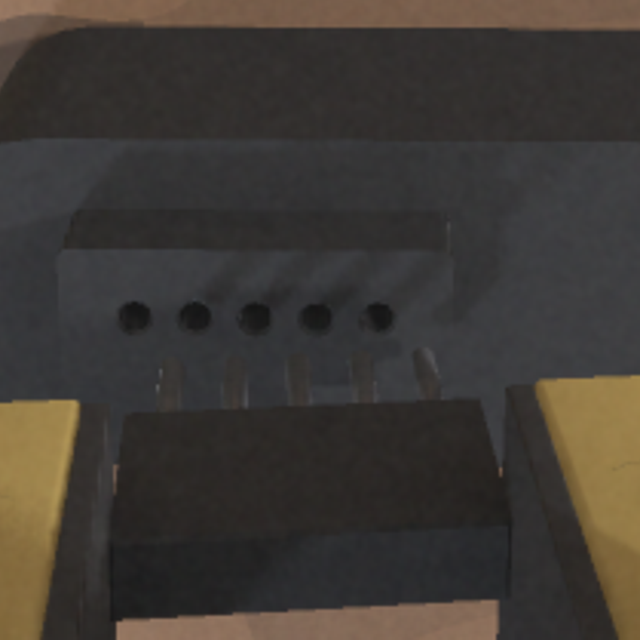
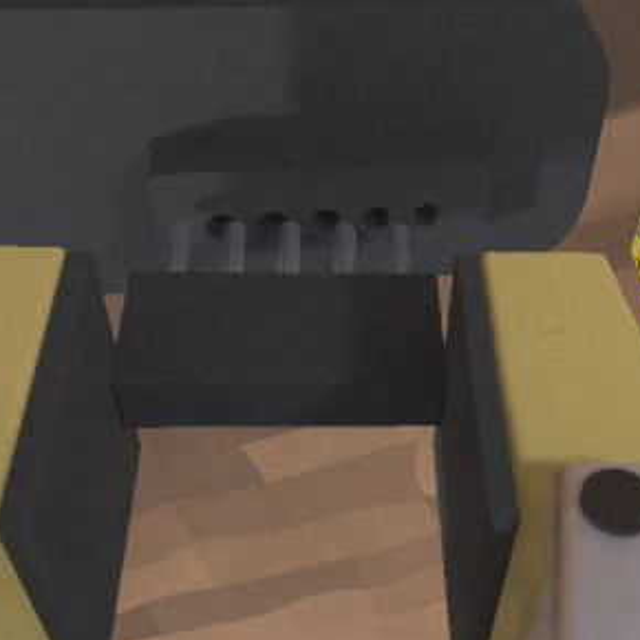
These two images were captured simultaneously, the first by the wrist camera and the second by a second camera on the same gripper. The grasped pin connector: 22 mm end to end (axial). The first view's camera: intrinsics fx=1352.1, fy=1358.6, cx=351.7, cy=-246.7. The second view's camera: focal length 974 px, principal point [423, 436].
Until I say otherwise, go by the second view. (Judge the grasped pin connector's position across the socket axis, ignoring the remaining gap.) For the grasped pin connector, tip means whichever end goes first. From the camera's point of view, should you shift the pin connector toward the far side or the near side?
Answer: The far side
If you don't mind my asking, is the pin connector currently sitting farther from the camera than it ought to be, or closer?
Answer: closer
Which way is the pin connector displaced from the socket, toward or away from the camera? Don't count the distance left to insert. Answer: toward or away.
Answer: toward
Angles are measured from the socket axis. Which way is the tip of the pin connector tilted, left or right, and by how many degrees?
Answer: Right, 5 degrees
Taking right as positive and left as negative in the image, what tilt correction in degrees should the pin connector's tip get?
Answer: -5°
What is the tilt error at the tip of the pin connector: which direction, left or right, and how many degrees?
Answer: Right, 5°
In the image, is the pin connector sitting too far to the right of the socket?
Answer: No
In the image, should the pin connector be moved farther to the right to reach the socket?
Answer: Yes
